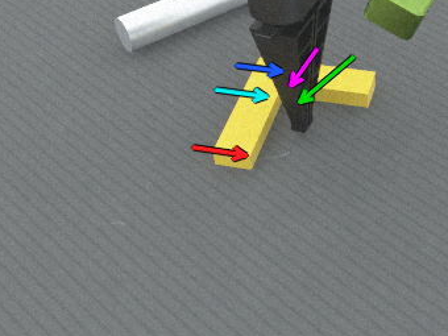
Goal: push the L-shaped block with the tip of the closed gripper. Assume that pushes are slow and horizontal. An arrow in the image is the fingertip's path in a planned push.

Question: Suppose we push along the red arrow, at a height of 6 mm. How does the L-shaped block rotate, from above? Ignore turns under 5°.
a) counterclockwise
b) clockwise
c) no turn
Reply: a
